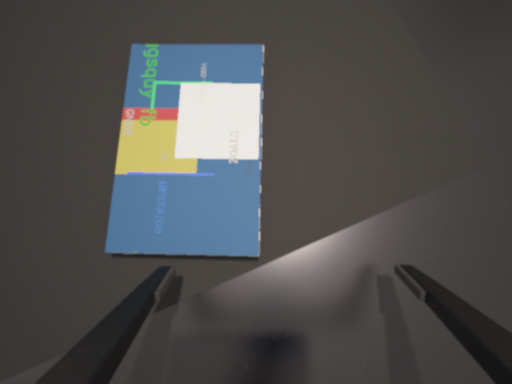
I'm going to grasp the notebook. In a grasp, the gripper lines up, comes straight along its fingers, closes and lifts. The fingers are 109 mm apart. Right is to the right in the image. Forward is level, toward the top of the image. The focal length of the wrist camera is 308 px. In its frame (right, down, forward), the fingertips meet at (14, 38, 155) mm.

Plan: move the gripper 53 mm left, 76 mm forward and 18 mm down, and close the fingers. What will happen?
It's held firmly, and lifts cleanly.

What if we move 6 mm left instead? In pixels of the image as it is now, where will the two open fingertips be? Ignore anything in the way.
(164, 269) and (382, 267)

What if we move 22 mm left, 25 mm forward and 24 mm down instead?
(152, 224) and (335, 222)
